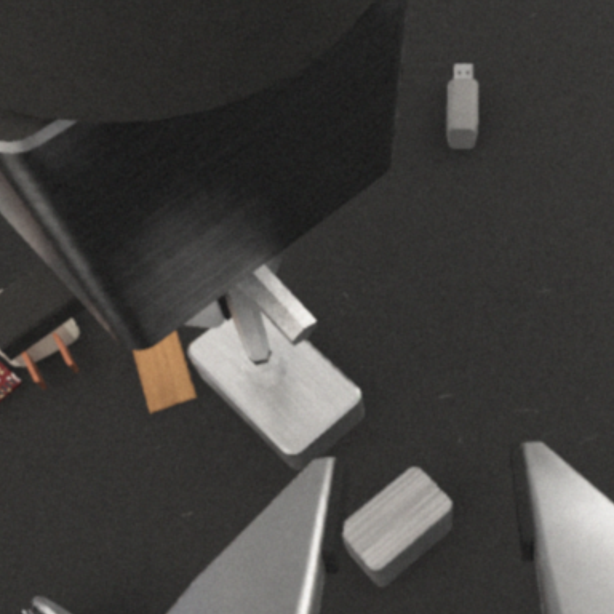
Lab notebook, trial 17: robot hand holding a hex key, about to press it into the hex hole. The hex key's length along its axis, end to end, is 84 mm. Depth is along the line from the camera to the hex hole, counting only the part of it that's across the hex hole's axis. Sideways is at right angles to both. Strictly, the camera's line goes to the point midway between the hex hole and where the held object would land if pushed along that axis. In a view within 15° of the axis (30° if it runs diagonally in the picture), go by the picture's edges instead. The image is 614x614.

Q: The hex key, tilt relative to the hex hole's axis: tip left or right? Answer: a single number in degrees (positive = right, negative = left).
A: -2

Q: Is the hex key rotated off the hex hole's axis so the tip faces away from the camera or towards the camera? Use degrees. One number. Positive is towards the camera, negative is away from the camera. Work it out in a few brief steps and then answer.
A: If it were straight, the hex key would be seen about 33° from end-on
It's seen about 18° from end-on
Its back end leans 33 - 18 = 15° towards the camera, so its tip points away from the camera
So: -15

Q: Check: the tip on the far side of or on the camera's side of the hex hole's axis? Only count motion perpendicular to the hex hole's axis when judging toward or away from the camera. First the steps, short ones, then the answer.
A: Tip at [257, 350], hex hole at [260, 354]
Gap along the axis ≈ 7.8 mm
Pushed straight in, it lands at [262, 361]
Its miss has a component of 7.5 px towards the camera
Scale that way ≈ 2.49 px/mm
Offset = 7.5 / 2.49 = 3.0 mm
So: Camera's side

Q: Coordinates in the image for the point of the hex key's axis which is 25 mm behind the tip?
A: [249, 325]

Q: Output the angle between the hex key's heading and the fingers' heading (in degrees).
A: 5

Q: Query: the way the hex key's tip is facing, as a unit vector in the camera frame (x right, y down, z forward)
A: [-0.12, 0.18, 0.98]

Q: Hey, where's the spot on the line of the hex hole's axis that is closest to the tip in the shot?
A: [254, 343]

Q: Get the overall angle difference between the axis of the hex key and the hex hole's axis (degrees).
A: 16
